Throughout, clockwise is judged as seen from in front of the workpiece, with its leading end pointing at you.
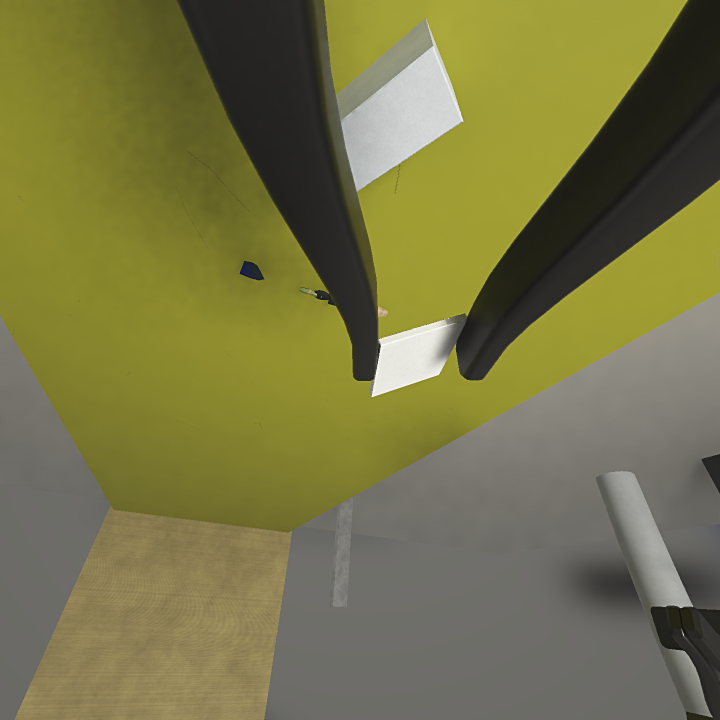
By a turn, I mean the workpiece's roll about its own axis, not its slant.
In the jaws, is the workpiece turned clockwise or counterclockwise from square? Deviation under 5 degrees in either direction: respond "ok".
Clockwise
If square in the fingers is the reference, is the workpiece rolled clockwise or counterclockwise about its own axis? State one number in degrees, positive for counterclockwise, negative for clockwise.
-20
